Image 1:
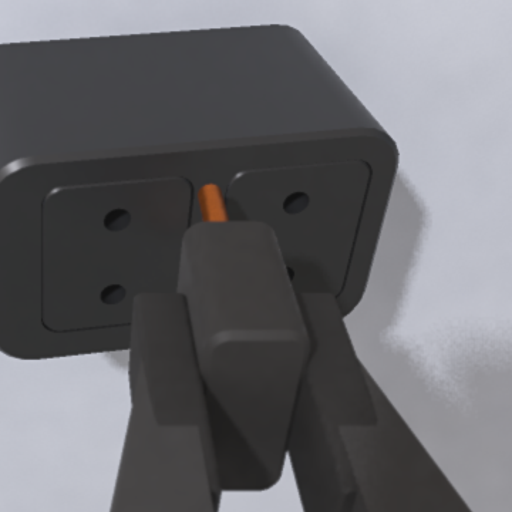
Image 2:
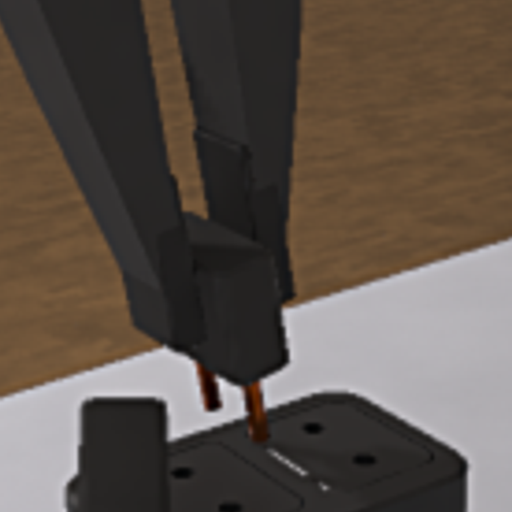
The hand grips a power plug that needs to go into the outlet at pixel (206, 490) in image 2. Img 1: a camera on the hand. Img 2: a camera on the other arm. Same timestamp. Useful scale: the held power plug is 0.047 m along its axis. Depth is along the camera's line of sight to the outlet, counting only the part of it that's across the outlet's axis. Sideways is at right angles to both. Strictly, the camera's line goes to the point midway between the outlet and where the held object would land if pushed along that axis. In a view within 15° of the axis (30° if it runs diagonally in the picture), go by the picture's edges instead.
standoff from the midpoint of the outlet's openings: 7.6 mm
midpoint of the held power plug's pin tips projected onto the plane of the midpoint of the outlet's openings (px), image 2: (237, 453)
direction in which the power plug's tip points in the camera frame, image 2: [0.19, 0.88, 0.44]
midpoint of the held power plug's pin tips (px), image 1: (204, 234)
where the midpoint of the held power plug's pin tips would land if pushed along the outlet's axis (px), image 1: (192, 211)
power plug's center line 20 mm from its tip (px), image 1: (219, 303)
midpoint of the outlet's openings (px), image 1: (115, 258)
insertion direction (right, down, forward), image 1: [-0.16, -0.59, 0.79]
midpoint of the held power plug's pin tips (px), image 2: (236, 423)
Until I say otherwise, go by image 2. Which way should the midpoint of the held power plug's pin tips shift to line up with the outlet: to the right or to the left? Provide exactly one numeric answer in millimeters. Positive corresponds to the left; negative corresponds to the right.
7.2
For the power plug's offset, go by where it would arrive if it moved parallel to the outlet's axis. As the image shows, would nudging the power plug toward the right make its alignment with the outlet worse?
Yes
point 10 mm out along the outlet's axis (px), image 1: (126, 290)
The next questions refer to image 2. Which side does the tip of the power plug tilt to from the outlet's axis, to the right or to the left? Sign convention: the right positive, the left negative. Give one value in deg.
8
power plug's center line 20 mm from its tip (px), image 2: (222, 347)
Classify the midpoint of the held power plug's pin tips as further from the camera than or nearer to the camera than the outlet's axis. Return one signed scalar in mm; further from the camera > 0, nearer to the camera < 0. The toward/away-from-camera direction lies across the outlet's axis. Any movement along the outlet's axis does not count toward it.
16.6
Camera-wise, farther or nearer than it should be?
Farther
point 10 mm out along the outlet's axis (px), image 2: (204, 449)
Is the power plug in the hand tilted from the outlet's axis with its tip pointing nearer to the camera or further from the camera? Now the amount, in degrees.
5° further
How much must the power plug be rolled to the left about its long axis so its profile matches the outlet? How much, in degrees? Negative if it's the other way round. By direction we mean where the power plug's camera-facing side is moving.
0
